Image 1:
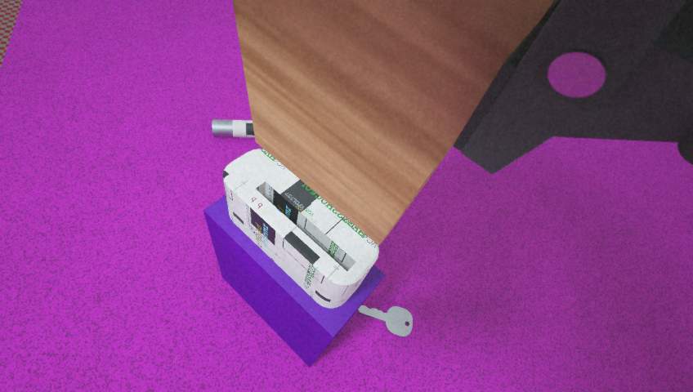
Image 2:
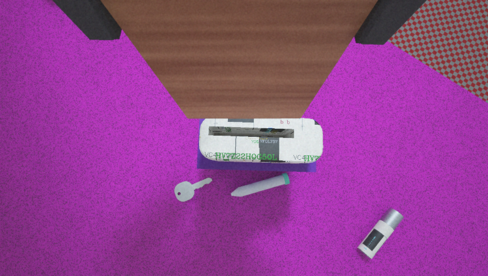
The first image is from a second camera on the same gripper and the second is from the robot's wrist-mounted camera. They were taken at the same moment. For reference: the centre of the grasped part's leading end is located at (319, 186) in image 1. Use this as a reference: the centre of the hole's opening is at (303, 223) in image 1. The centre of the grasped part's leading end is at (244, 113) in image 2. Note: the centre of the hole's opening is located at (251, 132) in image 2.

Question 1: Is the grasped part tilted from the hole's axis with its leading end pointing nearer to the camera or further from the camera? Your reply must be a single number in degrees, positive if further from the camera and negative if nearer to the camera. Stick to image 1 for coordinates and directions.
8

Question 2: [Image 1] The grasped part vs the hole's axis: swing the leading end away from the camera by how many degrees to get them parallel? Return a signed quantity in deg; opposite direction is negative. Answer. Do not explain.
-8

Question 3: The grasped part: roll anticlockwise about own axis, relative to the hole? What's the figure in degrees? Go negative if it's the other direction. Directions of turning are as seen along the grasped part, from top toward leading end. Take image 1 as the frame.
1

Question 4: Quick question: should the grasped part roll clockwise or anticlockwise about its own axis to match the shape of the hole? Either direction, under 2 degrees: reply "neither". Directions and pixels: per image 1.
neither

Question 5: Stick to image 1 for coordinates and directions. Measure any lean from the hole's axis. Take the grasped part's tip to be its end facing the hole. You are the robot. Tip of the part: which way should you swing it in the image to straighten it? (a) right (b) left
b

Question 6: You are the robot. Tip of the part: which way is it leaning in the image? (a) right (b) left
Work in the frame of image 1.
a

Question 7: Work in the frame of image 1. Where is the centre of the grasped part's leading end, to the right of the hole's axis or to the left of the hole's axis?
right

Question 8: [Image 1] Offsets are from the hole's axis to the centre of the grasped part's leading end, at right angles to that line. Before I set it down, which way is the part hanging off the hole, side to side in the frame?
Right

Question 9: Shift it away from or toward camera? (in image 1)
Away

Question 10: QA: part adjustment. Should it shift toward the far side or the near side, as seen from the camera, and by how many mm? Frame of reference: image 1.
Far side, 6.8 mm

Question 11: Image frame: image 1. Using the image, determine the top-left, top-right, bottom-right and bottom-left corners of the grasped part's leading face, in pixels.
(255, 142), (267, 133), (388, 233), (378, 245)

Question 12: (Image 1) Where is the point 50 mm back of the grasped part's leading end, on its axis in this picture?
(335, 83)

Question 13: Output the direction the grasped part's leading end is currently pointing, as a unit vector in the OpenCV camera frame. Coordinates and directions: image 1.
[-0.14, 0.45, 0.88]

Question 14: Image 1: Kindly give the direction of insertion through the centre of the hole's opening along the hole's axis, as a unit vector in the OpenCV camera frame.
[-0.20, 0.56, 0.81]

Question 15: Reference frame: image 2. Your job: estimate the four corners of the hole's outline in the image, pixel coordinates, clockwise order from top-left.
(208, 126), (294, 129), (294, 138), (208, 135)

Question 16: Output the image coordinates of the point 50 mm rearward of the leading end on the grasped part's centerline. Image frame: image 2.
(241, 59)

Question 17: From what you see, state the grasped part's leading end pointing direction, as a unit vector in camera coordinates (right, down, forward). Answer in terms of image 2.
[0.01, 0.25, 0.97]

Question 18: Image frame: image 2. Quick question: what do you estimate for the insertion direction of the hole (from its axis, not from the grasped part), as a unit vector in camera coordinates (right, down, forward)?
[-0.02, 0.12, 0.99]

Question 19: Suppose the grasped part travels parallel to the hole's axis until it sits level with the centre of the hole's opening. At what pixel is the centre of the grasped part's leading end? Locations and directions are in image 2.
(242, 126)

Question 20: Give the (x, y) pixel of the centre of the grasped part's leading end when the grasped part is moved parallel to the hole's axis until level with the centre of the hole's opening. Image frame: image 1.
(307, 237)

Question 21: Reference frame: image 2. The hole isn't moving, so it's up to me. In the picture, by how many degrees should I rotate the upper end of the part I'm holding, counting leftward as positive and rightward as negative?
-2°

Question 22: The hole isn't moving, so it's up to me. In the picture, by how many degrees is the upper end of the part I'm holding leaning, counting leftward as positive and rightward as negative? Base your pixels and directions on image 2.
2°
